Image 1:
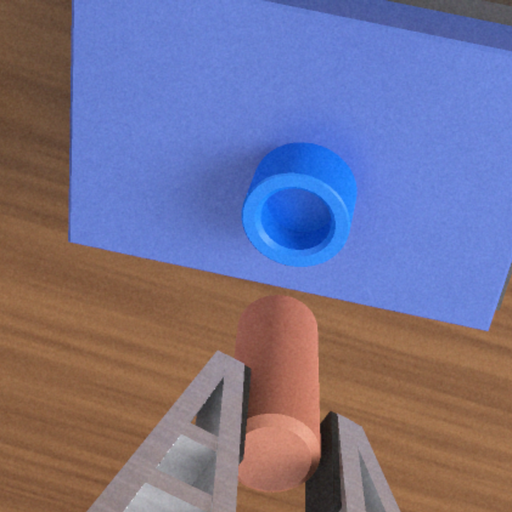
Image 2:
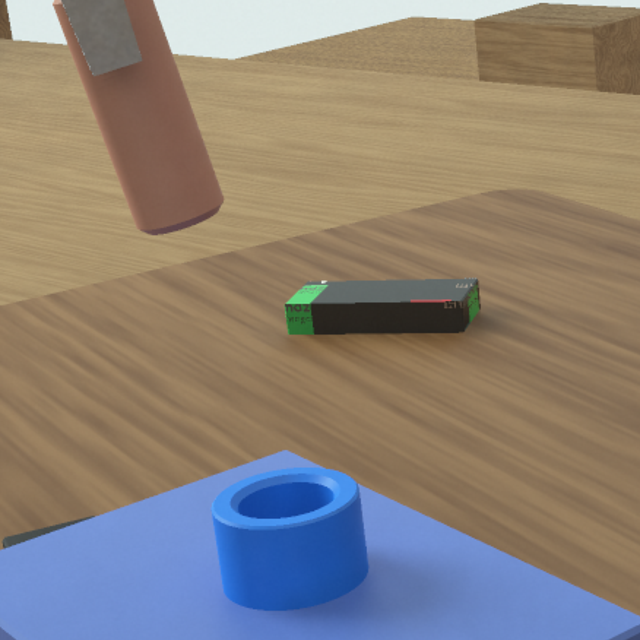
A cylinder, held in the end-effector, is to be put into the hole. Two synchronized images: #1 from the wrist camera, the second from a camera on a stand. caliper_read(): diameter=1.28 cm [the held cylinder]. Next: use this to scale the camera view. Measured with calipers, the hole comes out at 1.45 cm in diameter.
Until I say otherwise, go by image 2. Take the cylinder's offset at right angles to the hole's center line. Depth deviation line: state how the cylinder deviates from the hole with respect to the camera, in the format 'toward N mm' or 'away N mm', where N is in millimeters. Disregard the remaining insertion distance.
toward 1.4 mm
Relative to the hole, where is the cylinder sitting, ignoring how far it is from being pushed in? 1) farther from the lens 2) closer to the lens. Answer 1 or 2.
2
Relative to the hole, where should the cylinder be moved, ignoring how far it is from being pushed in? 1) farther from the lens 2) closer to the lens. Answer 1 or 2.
1
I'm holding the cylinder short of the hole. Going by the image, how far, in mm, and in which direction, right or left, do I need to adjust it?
8.9 mm, right
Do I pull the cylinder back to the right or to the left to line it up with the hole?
right
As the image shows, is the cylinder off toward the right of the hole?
No
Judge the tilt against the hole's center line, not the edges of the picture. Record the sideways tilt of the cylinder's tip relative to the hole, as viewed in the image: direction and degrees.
Right, 11°
